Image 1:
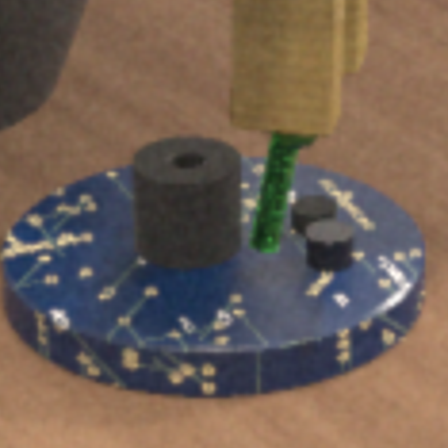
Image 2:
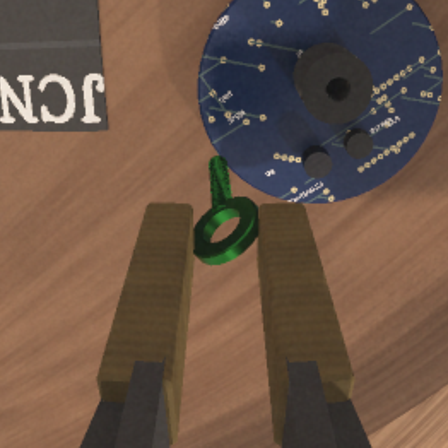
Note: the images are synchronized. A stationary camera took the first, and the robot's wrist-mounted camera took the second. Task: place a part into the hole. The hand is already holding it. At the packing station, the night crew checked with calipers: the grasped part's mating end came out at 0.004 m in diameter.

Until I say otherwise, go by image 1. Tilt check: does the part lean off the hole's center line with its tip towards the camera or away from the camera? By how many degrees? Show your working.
If it were straight, the part would be seen about 63° from end-on
It's seen about 65° from end-on
Its back end leans 65 - 63 = 2° away from the camera, so its tip points towards the camera
So: 2° towards
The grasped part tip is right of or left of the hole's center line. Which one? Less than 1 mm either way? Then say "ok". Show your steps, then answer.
Tip at (263, 246), hole at (186, 159)
Gap along the axis ≈ 0.5 mm
Pushed straight in, it lands at (263, 250)
Its miss has a component of 75.6 px right
Scale that way ≈ 7.53 px/mm
Offset = 75.6 / 7.53 = 10.0 mm
So: right
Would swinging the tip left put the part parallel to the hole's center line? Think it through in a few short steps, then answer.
Tip at (263, 246)
10 mm back along its center line: (277, 177)
If it were straight, that would be at (262, 177)
The difference has a component of 14.7 px right
At about 7.87 px/mm, that's 14.7 / 7.87 = 1.9 mm
Its back end leans asin(1.9 / 10) = 11° that way, so its tip points left
So: no
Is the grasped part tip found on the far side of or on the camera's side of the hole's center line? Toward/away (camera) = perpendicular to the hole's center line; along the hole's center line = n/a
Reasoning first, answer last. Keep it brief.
Image 1: tip at (263, 246), hole at (186, 159)
Image 2: tip at (217, 163), hole at (338, 89)
Let g be the gap along the axis, d the offset away from image 1's camera, and s the offset to the right in image 1
s ≈ 10.0 mm
In image 1 it looks -11.4 mm out along the axis: 0.9 g + 0.43 d - 0.01 s = -11.4
In image 2 it looks -28.7 mm across the axis (right is positive): 0.87 d - 0.49 s = -28.7
Solving: g = 0.5 mm, d = -27.4 mm
So: camera's side
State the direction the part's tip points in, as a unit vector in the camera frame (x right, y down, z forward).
[-0.15, 0.87, 0.48]
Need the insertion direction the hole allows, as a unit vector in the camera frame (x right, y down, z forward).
[0.04, 0.86, 0.50]
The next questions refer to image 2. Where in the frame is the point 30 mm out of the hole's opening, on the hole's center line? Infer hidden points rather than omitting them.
(379, 138)
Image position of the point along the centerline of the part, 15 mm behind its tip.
(222, 206)
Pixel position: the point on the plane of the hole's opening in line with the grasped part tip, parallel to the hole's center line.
(217, 162)
